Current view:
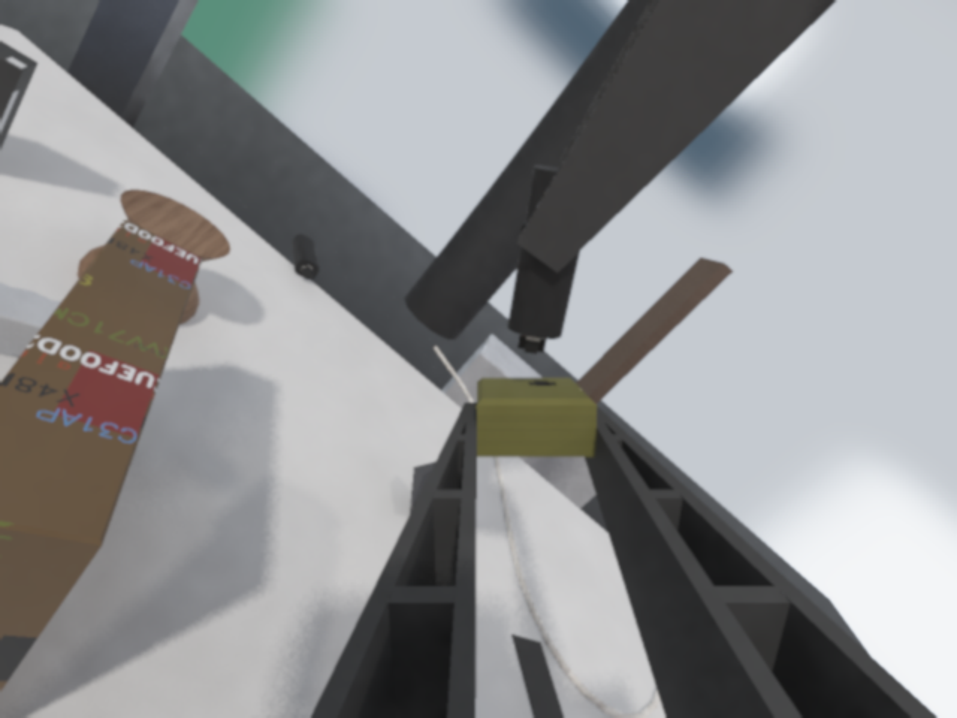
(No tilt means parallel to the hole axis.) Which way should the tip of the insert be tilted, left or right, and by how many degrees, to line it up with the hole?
Right, 9 degrees

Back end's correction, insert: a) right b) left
b

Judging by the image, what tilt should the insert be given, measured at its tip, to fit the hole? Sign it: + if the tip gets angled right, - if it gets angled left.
9°

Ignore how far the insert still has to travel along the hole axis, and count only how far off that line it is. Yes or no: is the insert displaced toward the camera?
Yes

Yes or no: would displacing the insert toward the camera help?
No

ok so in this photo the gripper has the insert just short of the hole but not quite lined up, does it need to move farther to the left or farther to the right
farther to the right

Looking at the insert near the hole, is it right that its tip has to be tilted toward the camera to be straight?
Yes

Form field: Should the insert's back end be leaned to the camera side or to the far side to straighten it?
The back end should be leaned 16° to the far side.

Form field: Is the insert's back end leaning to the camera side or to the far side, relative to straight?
The back end leans 16° to the camera side.
